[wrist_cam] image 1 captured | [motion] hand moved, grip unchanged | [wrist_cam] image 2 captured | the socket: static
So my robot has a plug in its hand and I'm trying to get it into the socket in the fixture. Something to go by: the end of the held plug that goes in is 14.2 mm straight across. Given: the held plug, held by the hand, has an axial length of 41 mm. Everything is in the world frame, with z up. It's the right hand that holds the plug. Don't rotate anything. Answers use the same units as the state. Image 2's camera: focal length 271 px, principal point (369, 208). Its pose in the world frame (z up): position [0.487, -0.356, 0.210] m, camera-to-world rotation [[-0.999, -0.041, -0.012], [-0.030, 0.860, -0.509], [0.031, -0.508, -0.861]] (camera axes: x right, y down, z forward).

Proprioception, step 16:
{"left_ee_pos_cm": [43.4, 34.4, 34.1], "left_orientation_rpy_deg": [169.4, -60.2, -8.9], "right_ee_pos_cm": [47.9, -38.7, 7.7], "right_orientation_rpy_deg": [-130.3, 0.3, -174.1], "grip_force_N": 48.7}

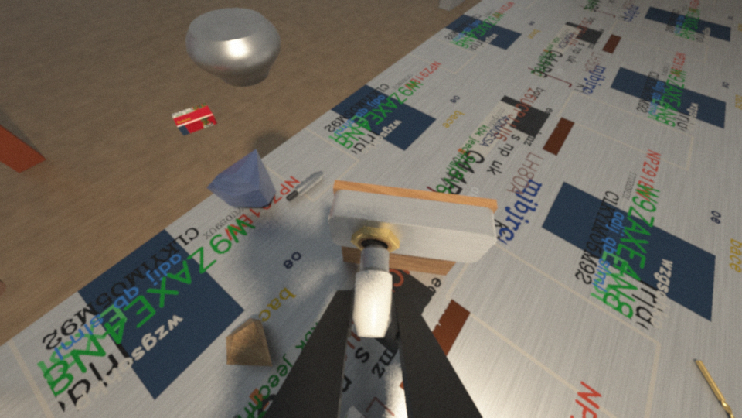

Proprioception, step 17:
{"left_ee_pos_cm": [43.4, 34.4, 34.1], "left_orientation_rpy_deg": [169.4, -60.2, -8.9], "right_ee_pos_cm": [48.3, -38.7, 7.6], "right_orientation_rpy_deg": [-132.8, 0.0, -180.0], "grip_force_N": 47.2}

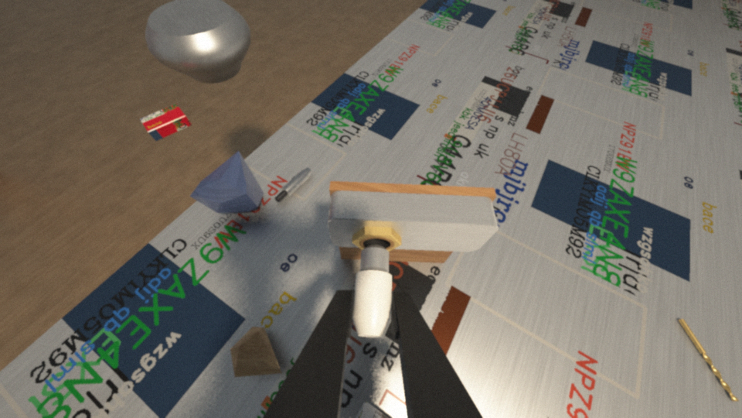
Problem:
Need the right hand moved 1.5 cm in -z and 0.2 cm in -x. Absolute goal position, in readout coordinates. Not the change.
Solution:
[48.1, -38.7, 6.1]
